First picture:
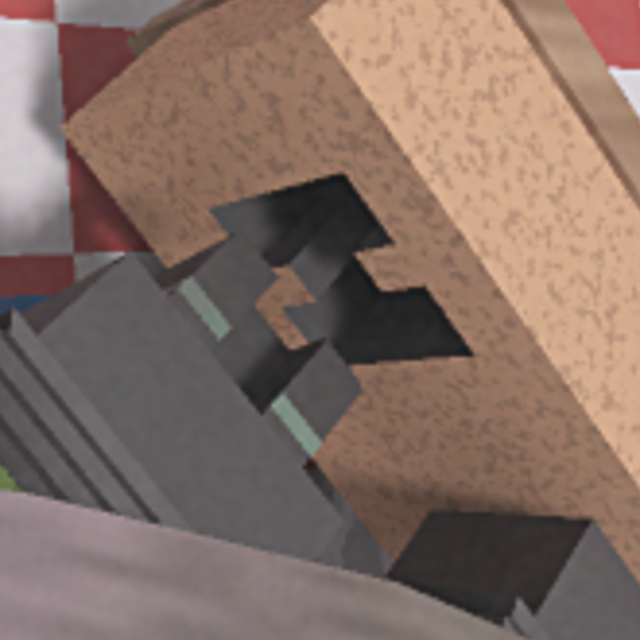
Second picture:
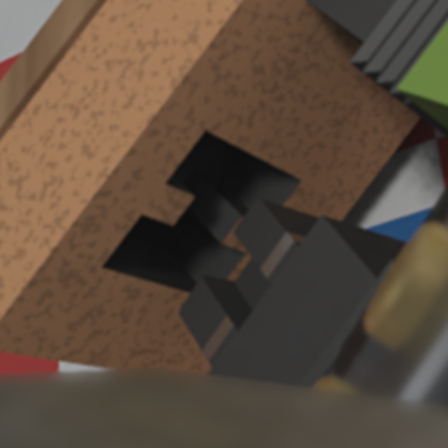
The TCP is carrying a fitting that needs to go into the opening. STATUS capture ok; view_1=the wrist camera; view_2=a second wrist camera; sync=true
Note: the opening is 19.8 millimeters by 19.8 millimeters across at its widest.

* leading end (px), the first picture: [247, 330]
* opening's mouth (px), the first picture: [334, 278]
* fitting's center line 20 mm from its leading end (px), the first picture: [108, 479]
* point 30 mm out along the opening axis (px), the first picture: [121, 529]
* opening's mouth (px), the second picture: [208, 220]
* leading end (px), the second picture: [268, 265]
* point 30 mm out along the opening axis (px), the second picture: [360, 378]
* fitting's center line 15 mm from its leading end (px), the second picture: [328, 345]
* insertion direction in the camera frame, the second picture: [-0.67, -0.52, 0.54]
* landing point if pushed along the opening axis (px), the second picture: [238, 235]
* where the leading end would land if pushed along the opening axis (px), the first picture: [289, 282]
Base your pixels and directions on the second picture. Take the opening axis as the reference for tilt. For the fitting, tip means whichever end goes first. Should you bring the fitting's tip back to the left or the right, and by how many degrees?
The left, 5°
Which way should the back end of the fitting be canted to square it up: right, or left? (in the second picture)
It should be canted right.
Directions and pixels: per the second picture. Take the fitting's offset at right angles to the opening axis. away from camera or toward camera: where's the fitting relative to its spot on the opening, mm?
away from camera, 6.2 mm
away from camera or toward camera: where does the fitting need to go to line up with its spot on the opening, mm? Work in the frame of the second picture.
toward camera, 6.2 mm
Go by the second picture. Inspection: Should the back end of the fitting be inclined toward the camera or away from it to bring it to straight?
The back end should be inclined 4° away from the camera.
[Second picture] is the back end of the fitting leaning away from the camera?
no
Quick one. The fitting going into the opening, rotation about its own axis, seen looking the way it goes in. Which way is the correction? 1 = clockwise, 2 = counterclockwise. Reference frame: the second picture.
1
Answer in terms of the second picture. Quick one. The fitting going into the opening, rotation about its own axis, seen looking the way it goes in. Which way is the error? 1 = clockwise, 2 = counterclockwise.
2
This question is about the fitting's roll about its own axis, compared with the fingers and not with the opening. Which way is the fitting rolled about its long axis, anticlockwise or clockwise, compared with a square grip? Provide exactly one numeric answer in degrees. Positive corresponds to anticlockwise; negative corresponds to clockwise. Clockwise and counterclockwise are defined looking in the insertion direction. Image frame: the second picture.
0
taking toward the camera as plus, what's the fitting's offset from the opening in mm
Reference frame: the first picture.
-5.7 mm
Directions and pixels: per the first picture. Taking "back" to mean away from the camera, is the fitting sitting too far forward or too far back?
too far back
